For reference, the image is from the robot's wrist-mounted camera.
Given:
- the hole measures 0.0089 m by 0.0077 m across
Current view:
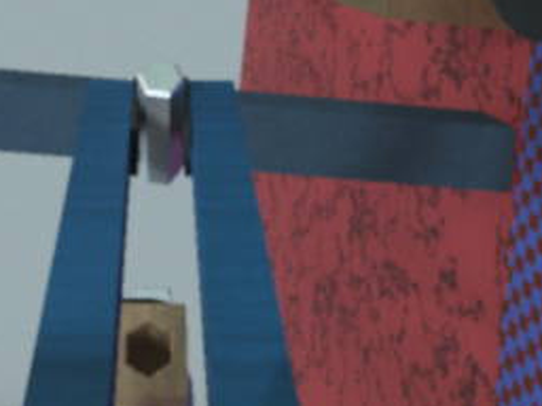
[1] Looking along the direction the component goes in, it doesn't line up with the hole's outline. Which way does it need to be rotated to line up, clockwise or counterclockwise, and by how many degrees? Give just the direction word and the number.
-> clockwise 21

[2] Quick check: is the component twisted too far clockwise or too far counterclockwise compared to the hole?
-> counterclockwise

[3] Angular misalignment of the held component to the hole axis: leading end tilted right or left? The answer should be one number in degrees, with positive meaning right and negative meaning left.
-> -1

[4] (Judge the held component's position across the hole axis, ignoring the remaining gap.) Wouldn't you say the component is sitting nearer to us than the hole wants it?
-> No

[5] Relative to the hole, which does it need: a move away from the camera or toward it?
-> toward

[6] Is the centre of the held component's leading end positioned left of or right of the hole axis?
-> right

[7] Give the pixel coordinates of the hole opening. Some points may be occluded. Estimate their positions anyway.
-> (148, 347)

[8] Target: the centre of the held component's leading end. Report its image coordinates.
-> (161, 168)

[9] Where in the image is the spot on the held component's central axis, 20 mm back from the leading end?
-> (161, 113)

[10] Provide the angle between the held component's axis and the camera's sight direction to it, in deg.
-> 30

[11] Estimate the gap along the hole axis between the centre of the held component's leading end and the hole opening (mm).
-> 0.6

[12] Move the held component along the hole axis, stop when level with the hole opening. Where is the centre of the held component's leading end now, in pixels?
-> (161, 170)
